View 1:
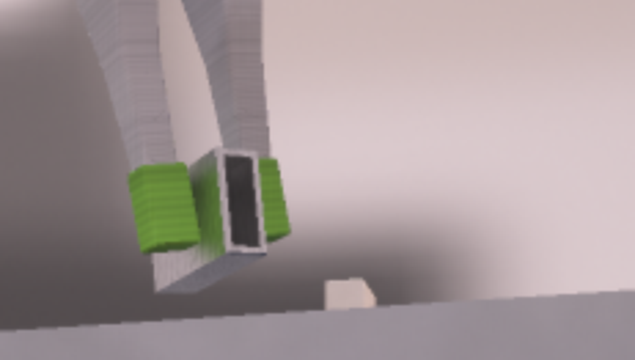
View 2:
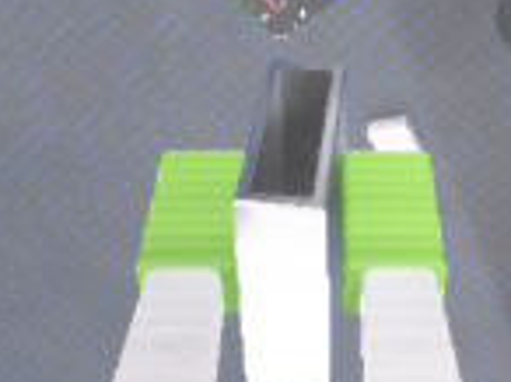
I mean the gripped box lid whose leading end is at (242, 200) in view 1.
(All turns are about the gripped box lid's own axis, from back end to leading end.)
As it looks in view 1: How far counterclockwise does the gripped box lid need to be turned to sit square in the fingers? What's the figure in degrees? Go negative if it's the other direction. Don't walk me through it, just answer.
+7
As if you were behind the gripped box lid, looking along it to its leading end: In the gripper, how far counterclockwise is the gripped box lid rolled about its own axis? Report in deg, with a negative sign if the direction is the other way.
+7
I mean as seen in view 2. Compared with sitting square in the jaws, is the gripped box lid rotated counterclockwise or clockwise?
Clockwise
